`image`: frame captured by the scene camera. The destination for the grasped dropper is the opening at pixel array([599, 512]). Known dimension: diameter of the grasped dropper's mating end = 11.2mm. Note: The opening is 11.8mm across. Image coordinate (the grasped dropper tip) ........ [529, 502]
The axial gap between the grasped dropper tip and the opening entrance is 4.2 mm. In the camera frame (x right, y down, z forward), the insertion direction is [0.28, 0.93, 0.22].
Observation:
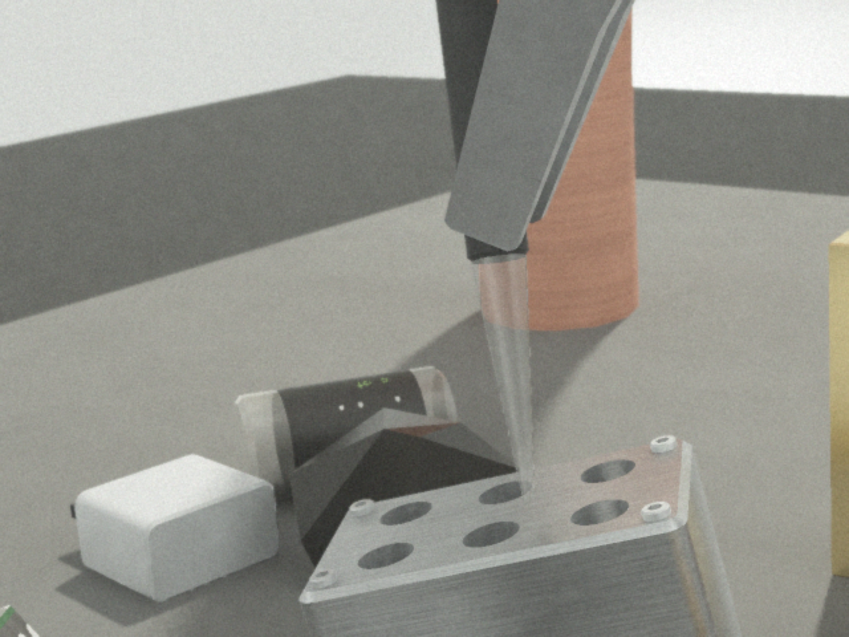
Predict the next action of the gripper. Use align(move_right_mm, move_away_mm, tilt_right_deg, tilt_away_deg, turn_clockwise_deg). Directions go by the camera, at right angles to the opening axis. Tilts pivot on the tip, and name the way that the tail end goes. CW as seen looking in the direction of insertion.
align(12.7, -4.4, -9, -19, 0)
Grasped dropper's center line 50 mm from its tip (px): [497, 252]
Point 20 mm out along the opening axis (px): [573, 417]
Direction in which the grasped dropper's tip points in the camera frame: [0.12, 0.99, -0.10]
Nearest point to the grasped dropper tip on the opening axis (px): [594, 492]
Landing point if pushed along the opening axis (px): [534, 521]
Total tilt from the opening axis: 21 degrees
